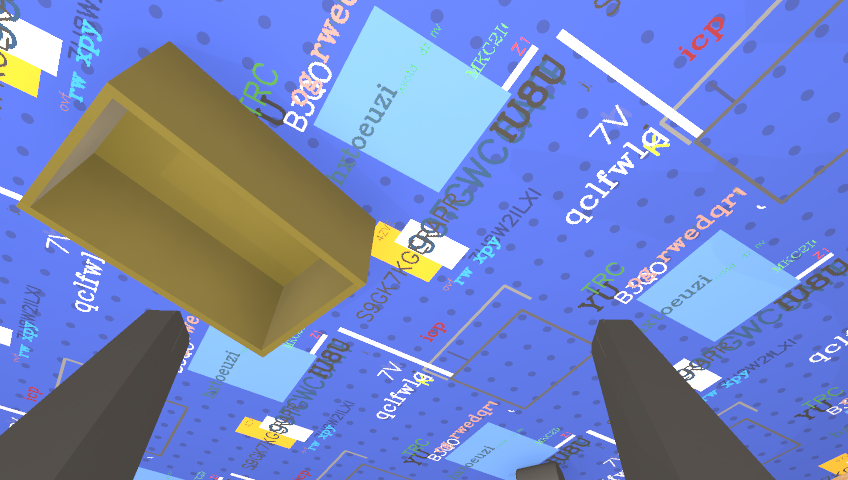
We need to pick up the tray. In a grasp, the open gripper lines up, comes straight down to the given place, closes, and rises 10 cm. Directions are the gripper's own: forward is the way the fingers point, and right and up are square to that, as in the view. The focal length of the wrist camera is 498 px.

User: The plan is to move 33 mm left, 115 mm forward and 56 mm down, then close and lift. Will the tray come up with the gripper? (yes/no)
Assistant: yes

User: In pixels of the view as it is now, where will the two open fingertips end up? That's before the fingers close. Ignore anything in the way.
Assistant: (242, 225) and (431, 229)

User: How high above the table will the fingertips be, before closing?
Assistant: 30 mm
